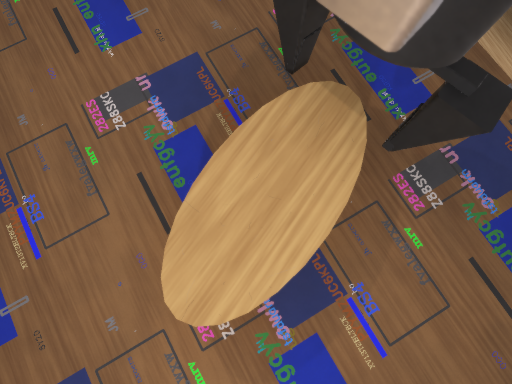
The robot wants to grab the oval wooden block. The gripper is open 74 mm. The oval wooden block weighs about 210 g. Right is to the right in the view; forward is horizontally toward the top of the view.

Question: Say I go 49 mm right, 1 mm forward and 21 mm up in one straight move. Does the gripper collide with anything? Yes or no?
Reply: No
